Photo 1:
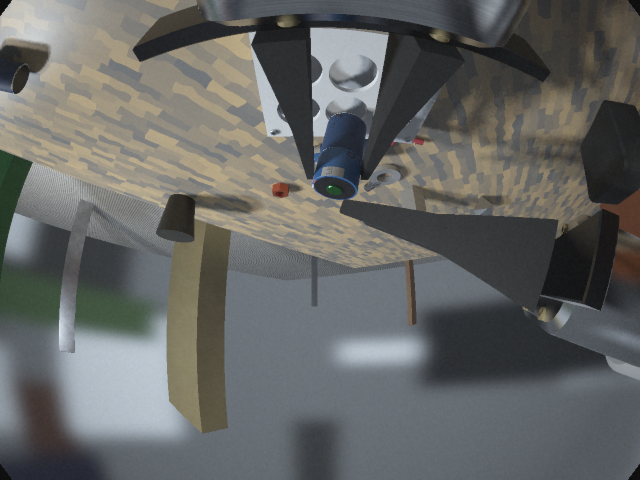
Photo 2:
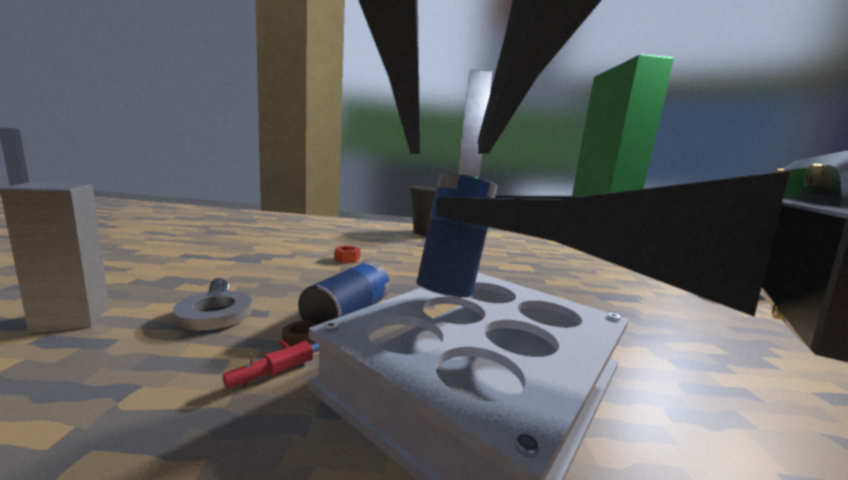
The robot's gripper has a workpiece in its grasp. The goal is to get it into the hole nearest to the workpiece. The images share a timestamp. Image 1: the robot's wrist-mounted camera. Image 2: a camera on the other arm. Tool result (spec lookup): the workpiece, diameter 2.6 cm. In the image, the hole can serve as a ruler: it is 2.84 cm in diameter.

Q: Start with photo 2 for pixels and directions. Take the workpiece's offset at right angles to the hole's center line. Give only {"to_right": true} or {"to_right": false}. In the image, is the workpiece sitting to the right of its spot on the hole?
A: {"to_right": false}

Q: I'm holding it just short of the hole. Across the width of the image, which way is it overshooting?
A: To the left.

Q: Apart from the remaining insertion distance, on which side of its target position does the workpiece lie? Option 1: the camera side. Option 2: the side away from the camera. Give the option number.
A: 2

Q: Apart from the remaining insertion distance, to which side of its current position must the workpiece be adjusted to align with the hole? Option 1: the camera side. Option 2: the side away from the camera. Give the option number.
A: 1

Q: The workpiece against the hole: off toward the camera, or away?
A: away

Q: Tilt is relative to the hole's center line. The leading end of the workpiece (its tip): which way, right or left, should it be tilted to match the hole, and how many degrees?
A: Right, 6°

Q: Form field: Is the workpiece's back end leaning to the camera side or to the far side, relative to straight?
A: The back end leans 9° to the far side.

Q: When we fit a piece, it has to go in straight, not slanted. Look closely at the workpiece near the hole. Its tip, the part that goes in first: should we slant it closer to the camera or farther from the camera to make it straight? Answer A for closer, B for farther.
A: B
